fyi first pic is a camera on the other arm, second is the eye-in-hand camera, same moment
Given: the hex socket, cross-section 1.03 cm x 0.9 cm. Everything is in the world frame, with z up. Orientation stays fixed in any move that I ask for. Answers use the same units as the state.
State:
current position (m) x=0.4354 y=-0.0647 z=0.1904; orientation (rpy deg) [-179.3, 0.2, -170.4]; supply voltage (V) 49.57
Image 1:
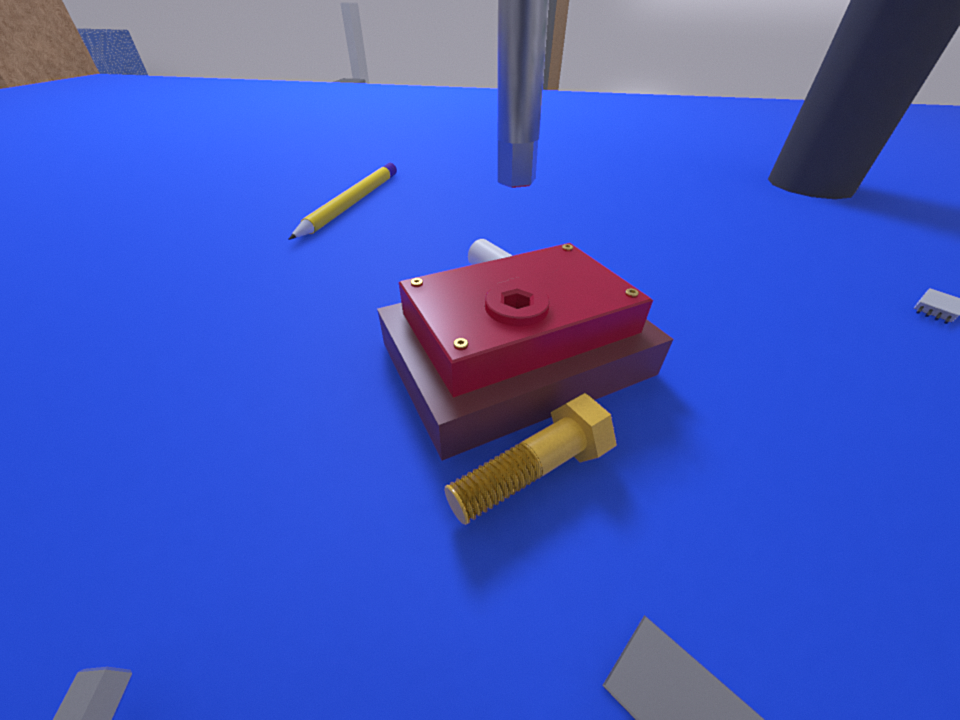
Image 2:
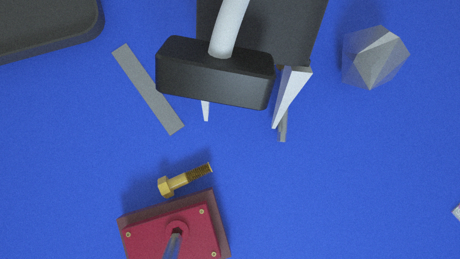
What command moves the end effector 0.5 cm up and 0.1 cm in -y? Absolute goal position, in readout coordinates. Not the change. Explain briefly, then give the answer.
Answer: Now at x=0.4354 y=-0.0647 z=0.1904
Move by x=0.0000 y=-0.0010 z=0.0050
x: 0.4354 + 0.0000 = 0.4354
y: -0.0647 - 0.0010 = -0.0657
z: 0.1904 + 0.0050 = 0.1954
Final answer: x=0.4354 y=-0.0657 z=0.1954
